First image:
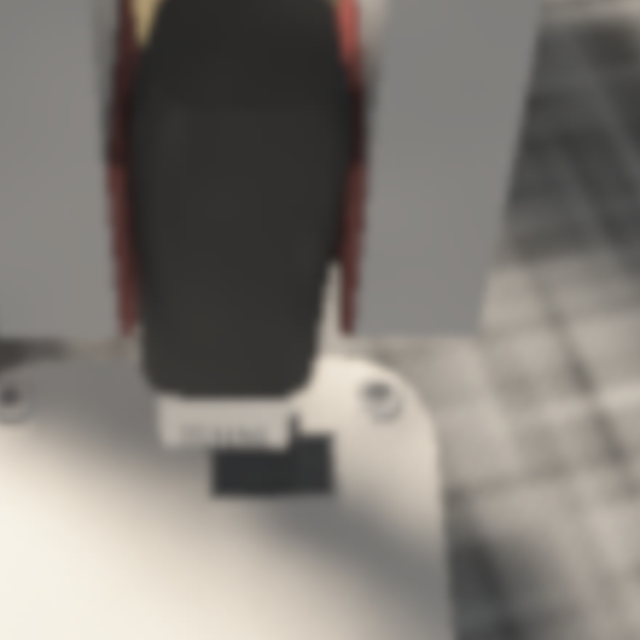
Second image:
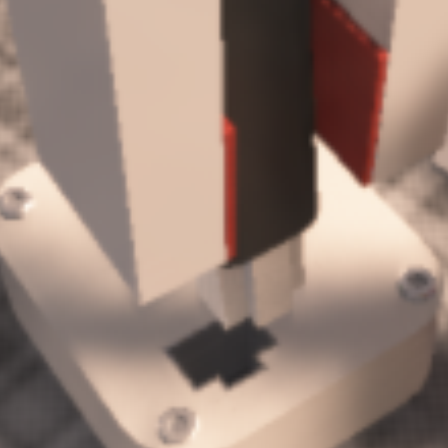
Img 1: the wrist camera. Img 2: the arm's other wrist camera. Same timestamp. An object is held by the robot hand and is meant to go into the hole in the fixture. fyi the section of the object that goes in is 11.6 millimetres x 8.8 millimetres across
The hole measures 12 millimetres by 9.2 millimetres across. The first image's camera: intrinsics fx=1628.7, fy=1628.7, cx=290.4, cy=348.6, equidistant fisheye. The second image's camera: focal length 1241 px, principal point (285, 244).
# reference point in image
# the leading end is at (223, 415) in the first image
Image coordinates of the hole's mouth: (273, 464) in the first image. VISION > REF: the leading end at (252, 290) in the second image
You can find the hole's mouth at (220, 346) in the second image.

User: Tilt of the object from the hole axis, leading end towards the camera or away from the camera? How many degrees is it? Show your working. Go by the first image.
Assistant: If it were straight, the object would be seen about 32° from end-on
It's seen about 29° from end-on
Its top leans 32 - 29 = 3° towards the camera, so its leading end points away from the camera
Answer: 3° away
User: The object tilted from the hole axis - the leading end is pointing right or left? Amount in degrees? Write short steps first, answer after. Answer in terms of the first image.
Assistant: Leading end at (223, 415)
50 mm back along its center line: (244, 68)
If it were straight, that would be at (228, 37)
The difference has a component of 17.6 px right
At about 14.38 px/mm, that's 17.6 / 14.38 = 1.2 mm
Its top leans asin(1.2 / 50) = 1° that way, so its leading end points left
Answer: 1° left
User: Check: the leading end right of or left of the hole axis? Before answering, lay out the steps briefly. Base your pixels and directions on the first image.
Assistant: Leading end at (223, 415), hole at (273, 464)
Gap along the axis ≈ 8.8 mm
Pushed straight in, it lands at (223, 462)
Its miss has a component of 50.0 px left
Scale that way ≈ 10.08 px/mm
Offset = 50.0 / 10.08 = 5.0 mm
Answer: left
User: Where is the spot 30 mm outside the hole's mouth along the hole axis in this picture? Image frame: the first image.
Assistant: (284, 283)
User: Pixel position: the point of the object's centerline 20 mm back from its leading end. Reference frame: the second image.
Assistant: (239, 182)
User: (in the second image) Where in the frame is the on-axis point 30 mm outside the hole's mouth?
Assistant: (209, 199)
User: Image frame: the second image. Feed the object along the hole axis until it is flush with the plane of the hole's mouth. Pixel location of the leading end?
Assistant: (253, 329)
